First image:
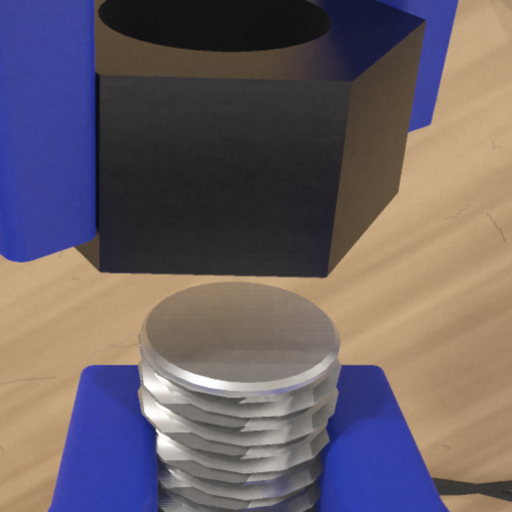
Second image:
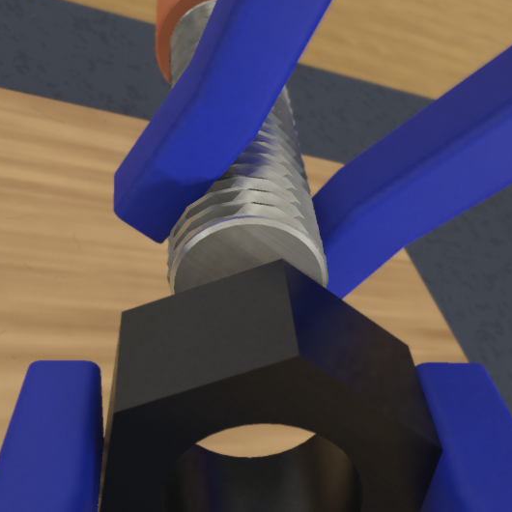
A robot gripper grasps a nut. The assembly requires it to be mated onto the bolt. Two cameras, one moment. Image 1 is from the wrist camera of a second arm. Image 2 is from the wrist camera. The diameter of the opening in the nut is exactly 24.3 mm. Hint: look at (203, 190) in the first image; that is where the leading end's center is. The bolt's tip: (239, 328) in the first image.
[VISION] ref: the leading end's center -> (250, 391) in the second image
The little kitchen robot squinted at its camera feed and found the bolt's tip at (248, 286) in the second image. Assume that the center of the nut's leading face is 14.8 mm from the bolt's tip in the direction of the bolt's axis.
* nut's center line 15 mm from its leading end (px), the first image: (211, 63)
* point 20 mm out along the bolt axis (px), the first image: (247, 168)
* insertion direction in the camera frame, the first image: [0.00, 0.89, 0.46]
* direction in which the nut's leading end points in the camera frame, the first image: [-0.03, 0.87, 0.49]
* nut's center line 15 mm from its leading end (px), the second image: (258, 468)
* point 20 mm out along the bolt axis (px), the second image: (257, 376)
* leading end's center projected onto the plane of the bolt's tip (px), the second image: (244, 325)
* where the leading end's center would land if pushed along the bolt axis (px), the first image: (200, 301)

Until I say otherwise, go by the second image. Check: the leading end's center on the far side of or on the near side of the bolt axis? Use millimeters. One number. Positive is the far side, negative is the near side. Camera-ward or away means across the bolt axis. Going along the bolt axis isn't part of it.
7.2

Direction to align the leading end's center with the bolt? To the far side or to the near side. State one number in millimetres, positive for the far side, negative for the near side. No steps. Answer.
-7.2

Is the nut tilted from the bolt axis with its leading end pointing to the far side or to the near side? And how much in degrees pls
2 degrees to the far side

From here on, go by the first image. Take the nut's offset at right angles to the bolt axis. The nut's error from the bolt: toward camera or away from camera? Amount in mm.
Away from camera, 5.5 mm.

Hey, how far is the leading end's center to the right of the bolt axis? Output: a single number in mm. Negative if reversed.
-4.7

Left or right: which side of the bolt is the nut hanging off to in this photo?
left
